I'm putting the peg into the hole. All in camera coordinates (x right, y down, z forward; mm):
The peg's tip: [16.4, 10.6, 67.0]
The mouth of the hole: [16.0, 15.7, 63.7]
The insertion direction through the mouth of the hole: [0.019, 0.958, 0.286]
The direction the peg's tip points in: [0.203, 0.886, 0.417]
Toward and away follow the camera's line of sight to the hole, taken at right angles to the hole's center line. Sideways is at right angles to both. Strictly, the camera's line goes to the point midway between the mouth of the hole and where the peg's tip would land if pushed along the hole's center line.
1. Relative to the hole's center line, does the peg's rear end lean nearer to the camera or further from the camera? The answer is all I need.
Nearer

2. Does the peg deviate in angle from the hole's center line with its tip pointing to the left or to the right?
Right

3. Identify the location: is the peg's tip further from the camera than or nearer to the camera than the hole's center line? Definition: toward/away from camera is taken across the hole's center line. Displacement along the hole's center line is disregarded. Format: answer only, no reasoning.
Further

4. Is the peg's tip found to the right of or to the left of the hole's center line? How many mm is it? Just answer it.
0.7 mm left
